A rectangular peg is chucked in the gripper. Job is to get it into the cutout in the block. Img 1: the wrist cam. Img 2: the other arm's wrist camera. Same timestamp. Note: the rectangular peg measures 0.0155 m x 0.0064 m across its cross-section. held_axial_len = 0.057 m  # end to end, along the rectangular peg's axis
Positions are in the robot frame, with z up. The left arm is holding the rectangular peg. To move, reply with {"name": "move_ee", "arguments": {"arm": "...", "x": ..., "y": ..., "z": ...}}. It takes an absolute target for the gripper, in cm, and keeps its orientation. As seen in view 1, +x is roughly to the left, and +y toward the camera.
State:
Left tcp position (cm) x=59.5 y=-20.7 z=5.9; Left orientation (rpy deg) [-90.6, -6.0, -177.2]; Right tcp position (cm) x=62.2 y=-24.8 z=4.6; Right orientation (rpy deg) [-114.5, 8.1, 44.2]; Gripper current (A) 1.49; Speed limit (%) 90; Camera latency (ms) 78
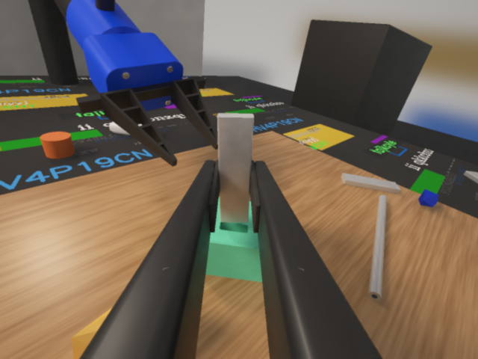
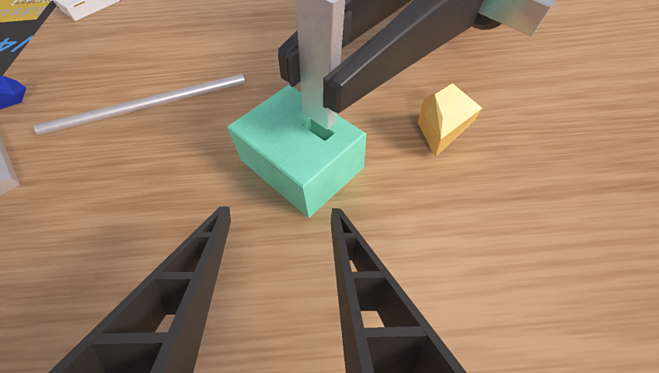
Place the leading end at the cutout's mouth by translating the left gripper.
{"name": "move_ee", "arguments": {"arm": "left", "x": 59.4, "y": -20.8, "z": 5.2}}
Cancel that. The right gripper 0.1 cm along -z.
{"name": "move_ee", "arguments": {"arm": "right", "x": 62.2, "y": -24.8, "z": 4.5}}
